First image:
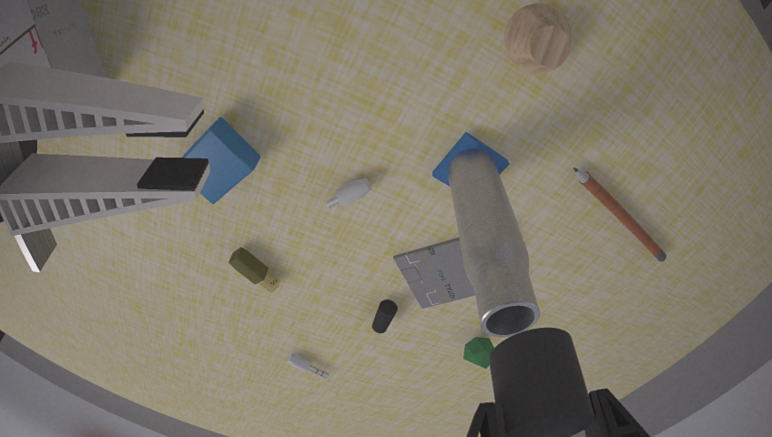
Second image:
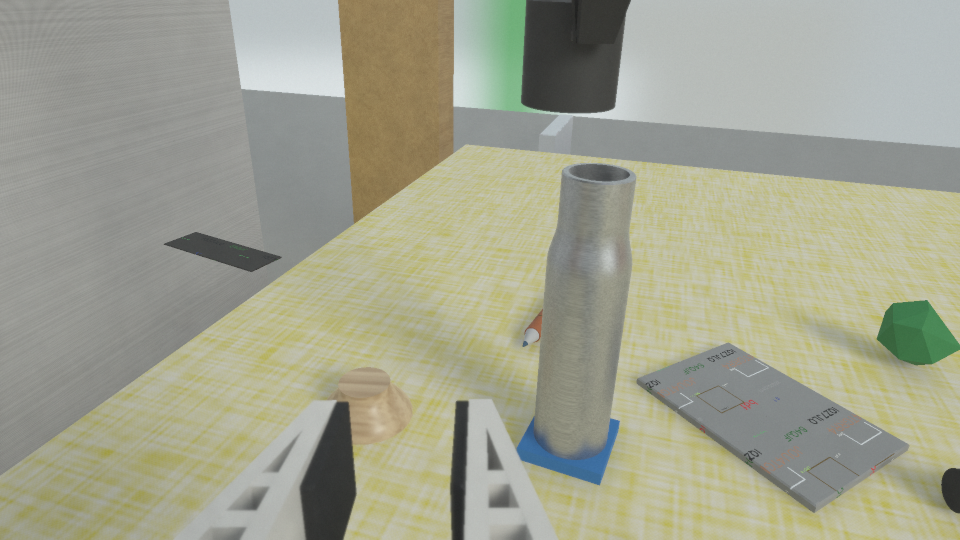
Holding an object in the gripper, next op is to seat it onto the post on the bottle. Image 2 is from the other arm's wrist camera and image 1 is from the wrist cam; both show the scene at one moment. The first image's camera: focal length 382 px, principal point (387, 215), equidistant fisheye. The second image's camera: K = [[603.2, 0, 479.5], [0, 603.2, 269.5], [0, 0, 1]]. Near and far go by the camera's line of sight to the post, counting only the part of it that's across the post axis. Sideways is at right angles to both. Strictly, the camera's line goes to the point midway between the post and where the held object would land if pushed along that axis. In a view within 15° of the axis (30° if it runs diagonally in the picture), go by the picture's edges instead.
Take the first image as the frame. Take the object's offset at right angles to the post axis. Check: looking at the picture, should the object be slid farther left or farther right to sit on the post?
Farther left

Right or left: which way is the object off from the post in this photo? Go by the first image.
It's off to the right.

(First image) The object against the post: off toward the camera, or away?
toward the camera

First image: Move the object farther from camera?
Yes

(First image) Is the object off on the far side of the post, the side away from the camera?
No
